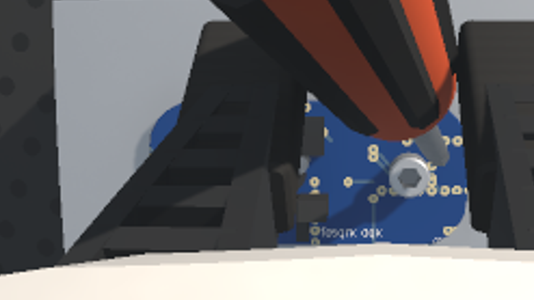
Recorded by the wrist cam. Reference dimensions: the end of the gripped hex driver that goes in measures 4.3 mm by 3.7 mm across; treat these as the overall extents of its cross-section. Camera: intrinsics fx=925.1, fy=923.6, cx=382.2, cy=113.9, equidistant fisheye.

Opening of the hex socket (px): [409, 178]
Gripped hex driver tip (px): [438, 156]
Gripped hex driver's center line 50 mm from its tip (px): [413, 111]
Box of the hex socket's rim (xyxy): [398, 167, 420, 188]
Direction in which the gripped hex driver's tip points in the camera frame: [0.13, 0.16, 0.98]
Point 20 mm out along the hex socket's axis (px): [413, 201]
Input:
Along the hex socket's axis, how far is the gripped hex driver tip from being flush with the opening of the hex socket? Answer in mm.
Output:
Can't tell exactly from nearly end-on: probably 0 to 9 mm. A side view would settle it.
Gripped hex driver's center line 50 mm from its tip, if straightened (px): [461, 222]
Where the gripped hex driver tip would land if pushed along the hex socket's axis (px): [437, 152]
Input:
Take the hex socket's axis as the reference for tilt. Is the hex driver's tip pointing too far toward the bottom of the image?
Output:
Yes
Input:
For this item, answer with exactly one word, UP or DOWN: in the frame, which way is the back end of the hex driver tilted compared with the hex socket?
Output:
UP
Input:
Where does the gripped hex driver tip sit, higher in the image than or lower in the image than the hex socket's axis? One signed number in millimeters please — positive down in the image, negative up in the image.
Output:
-4.9
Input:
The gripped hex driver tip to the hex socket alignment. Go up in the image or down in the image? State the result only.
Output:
Down
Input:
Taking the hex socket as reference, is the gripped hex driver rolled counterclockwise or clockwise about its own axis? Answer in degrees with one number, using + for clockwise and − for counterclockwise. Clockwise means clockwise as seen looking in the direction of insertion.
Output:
0
